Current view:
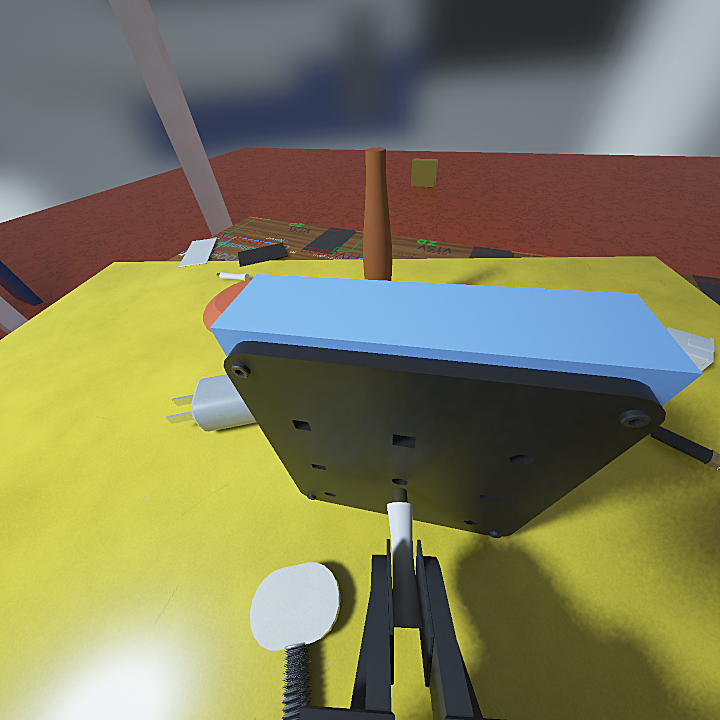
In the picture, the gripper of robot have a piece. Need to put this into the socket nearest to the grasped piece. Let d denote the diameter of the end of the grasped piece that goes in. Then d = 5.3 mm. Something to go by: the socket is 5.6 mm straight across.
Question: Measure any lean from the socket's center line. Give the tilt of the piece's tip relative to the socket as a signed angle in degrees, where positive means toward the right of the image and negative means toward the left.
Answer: -10°
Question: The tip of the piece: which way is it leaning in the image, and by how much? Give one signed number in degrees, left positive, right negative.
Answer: 10°
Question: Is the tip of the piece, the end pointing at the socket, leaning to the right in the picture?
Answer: No
